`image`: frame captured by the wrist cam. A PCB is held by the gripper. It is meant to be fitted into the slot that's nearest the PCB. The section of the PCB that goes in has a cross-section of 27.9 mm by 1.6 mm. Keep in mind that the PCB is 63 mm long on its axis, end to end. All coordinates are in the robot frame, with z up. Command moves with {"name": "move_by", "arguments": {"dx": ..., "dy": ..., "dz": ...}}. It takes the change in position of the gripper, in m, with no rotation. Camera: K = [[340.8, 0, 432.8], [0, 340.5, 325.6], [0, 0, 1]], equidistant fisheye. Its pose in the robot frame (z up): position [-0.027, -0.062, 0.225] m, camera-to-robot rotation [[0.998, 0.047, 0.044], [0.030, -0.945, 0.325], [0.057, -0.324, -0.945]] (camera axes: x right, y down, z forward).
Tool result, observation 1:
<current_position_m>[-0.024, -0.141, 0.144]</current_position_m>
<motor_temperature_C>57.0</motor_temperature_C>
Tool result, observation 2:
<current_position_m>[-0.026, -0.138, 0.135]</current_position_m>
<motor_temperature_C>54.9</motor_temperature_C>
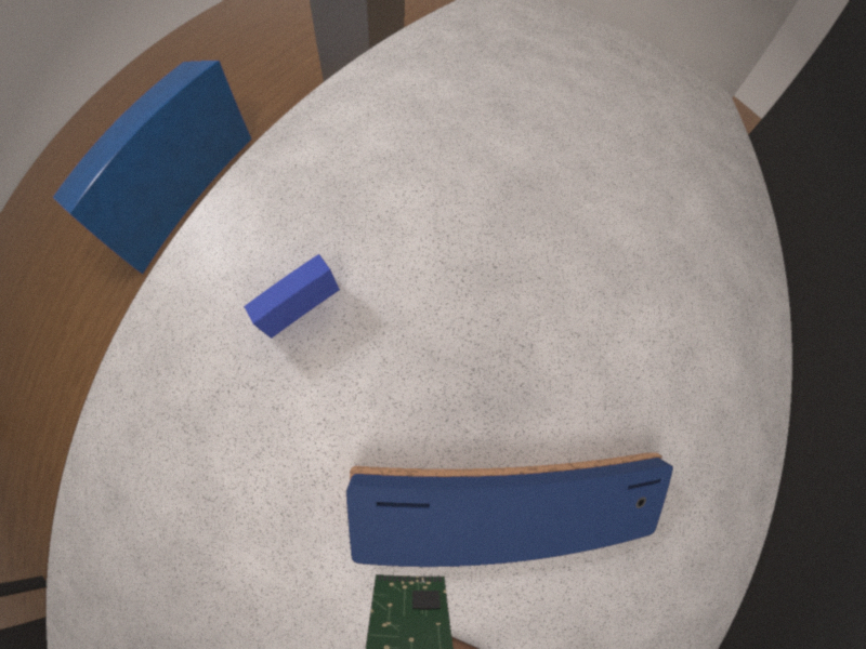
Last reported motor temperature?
54.9 C
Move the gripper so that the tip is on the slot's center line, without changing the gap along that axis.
{"name": "move_by", "arguments": {"dx": -0.004, "dy": 0.000, "dz": 0.000}}
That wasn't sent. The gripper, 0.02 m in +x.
{"name": "move_by", "arguments": {"dx": 0.020, "dy": 0.000, "dz": 0.000}}
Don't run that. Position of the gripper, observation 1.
[-0.024, -0.141, 0.144]
